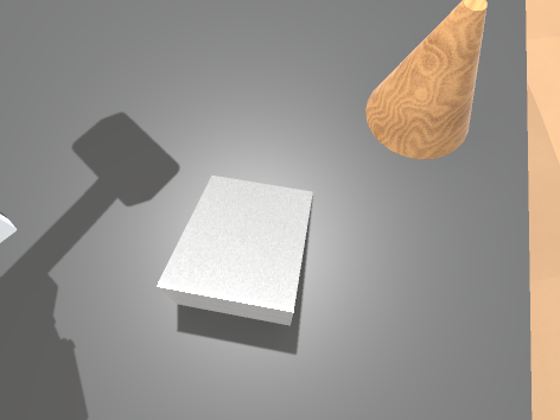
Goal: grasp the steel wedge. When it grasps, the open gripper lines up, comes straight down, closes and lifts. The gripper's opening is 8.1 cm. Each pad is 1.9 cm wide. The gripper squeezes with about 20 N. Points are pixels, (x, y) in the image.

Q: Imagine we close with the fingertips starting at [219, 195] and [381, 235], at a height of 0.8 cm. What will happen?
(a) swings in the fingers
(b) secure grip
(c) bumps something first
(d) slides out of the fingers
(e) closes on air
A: c
